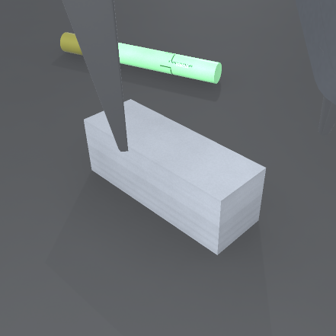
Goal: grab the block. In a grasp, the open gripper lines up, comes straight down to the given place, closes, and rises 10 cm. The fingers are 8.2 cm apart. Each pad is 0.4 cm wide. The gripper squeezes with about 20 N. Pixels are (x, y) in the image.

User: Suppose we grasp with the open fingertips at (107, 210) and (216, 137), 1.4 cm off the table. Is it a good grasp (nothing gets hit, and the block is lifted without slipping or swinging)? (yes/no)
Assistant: yes
